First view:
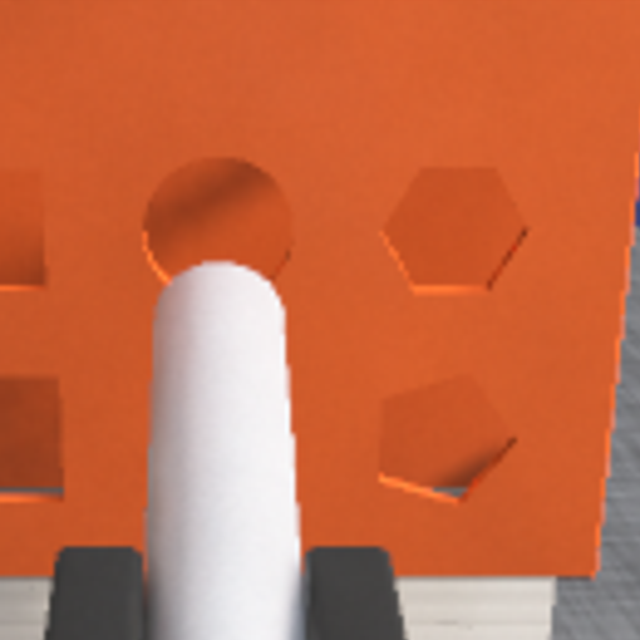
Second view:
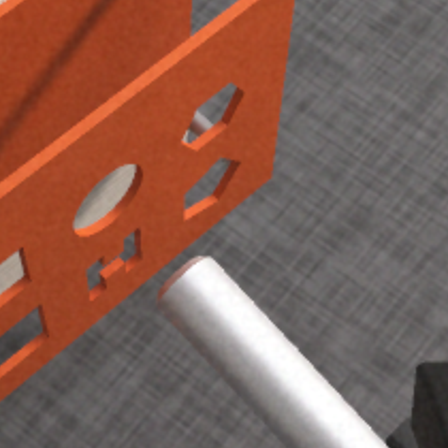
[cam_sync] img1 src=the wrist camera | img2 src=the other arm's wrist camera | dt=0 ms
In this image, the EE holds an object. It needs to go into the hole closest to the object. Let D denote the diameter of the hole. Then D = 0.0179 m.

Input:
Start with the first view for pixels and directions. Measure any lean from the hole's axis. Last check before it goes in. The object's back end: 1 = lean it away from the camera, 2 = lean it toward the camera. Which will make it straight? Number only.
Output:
2
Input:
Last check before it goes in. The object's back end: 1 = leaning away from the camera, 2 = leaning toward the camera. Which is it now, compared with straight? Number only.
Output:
1
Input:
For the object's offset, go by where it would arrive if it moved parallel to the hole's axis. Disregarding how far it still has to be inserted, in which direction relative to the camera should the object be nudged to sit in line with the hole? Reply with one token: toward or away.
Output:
toward
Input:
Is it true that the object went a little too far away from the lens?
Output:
Yes
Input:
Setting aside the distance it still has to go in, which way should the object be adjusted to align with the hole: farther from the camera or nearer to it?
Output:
Nearer
